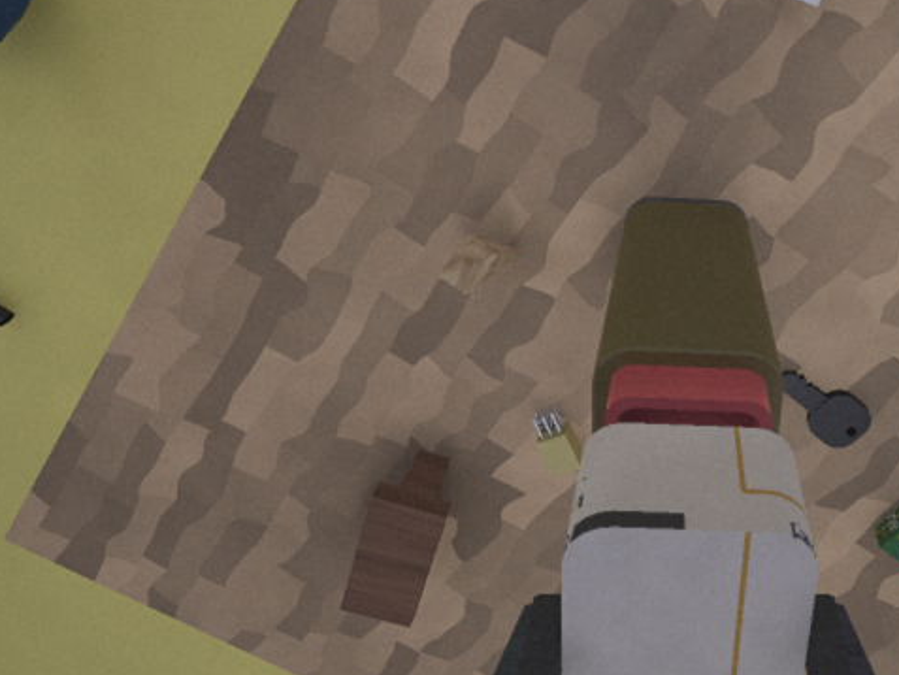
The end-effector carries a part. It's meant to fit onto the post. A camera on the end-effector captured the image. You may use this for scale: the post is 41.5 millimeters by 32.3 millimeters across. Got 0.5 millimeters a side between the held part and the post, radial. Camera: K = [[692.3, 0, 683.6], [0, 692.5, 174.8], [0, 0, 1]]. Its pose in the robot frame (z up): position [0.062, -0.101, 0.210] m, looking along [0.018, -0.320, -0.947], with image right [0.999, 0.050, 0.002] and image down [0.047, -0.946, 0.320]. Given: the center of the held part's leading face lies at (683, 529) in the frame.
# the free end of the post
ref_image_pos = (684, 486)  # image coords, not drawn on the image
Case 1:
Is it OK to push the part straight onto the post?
Yes. It's lined up and straight, so push it straight on.
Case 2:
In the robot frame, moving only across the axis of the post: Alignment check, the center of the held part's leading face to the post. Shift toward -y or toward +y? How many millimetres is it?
-y, 0.1 mm
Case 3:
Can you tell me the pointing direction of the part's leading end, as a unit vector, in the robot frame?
[0.00, 0.00, -1.00]
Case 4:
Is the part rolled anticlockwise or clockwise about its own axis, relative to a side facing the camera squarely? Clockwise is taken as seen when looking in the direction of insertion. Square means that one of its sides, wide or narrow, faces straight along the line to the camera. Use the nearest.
Clockwise
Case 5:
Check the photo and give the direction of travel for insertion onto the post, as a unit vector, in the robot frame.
[0.00, 0.00, -1.00]
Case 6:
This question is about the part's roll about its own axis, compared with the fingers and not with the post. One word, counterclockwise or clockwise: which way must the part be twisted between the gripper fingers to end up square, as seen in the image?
counterclockwise
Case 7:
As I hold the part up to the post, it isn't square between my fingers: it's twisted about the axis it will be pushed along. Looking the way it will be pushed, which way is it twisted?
Clockwise
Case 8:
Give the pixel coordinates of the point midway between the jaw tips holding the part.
(684, 610)
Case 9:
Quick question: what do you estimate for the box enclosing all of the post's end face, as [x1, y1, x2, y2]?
[602, 395, 774, 568]
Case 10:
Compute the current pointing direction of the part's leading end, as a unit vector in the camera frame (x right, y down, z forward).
[-0.01, -0.32, 0.95]
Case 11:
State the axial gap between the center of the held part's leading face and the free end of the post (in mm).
10.9 mm
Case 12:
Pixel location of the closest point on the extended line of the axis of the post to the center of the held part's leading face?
(684, 530)
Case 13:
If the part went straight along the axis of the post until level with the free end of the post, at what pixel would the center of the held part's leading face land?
(683, 485)
